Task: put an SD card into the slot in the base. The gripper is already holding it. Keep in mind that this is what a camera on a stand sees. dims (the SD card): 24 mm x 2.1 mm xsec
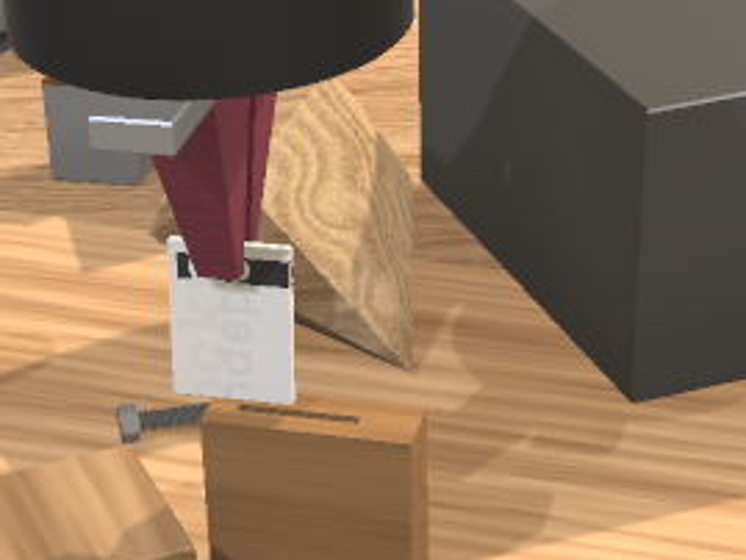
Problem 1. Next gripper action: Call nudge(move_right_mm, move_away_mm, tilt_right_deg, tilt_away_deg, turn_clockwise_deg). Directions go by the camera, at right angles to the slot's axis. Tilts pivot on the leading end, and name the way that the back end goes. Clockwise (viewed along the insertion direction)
nudge(12.2, -3.7, -2, -6, 0)
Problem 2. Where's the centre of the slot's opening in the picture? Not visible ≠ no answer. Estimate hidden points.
x=297, y=413
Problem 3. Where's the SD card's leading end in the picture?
x=234, y=397
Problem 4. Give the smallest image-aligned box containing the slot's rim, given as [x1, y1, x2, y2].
[236, 404, 360, 423]
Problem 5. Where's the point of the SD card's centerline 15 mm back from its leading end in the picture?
x=231, y=326
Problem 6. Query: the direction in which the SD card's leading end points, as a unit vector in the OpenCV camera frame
[0.02, 0.88, 0.48]
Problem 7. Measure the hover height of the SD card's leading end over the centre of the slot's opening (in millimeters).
2.3
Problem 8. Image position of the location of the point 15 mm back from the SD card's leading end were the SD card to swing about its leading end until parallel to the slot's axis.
x=229, y=329
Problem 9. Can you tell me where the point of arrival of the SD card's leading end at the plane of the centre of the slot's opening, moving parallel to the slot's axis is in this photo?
x=234, y=407
